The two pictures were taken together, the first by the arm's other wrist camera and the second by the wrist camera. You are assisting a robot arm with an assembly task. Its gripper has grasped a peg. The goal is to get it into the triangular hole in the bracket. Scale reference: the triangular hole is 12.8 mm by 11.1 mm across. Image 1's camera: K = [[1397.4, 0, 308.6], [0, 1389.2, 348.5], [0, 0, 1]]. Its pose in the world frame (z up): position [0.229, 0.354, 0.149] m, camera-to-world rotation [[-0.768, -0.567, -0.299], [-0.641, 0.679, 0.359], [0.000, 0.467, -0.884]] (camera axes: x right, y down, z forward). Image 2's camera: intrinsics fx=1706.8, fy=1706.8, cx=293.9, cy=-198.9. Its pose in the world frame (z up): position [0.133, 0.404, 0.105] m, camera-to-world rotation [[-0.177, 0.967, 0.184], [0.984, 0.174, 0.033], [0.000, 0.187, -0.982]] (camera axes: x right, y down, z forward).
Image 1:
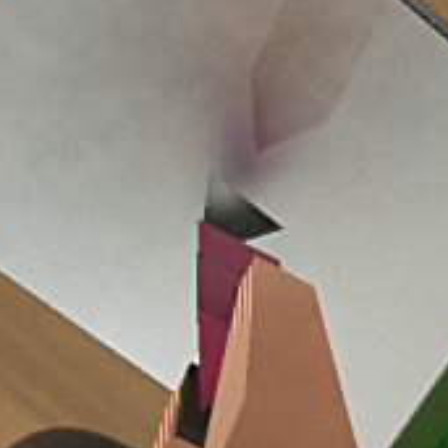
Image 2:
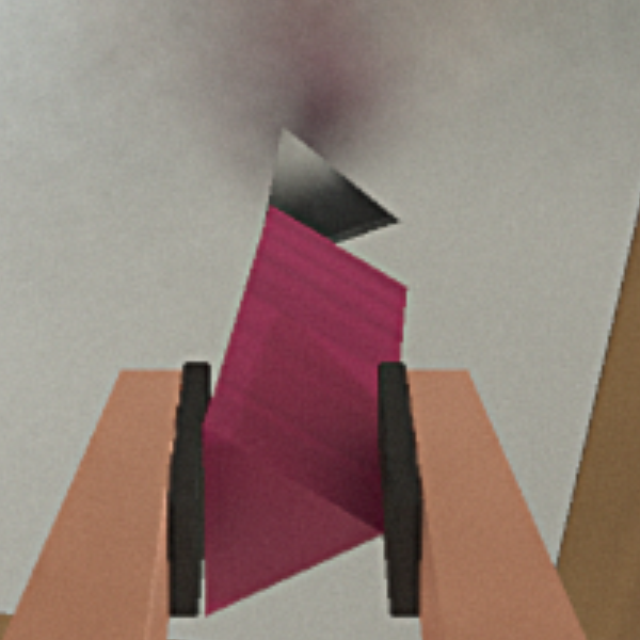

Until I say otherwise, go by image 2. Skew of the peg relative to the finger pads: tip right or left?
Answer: Right
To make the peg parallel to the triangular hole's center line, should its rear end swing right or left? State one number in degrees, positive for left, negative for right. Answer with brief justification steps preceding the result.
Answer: Tip at (315, 282)
30 mm back along its center line: (265, 517)
If it were straight, that would be at (322, 528)
The difference has a component of 56.1 px left
At about 17.69 px/mm, that's 56.1 / 17.69 = 3.2 mm
Its rear end leans asin(3.2 / 30) = 6° that way, so its tip points right
=> -6
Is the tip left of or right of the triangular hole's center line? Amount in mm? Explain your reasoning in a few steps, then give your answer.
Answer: Tip at (315, 282), triangular hole at (313, 206)
Gap along the axis ≈ 13.6 mm
Pushed straight in, it lands at (313, 204)
Its miss has a component of 0.5 px right
Scale that way ≈ 12.25 px/mm
Offset = 0.5 / 12.25 = 0.0 mm
=> 0.0 mm
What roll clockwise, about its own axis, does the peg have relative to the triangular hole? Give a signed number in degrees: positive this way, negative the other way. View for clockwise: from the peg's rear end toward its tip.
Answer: -10
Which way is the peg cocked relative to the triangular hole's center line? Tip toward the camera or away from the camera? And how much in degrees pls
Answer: Away, 1 degree
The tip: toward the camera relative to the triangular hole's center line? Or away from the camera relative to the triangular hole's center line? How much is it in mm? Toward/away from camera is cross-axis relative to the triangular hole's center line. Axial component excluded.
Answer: Toward, 0.2 mm
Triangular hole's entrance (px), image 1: (230, 219)
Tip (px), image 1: (226, 262)
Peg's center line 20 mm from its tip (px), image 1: (229, 321)
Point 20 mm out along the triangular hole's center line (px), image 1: (222, 282)
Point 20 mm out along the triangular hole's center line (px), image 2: (316, 326)
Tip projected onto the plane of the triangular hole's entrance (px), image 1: (231, 220)
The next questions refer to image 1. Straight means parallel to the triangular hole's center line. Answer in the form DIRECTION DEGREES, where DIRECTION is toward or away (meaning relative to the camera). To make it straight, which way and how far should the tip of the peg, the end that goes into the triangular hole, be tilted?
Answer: toward 5
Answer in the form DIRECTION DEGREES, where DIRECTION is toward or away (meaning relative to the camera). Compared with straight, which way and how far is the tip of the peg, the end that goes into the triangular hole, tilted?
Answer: away 5
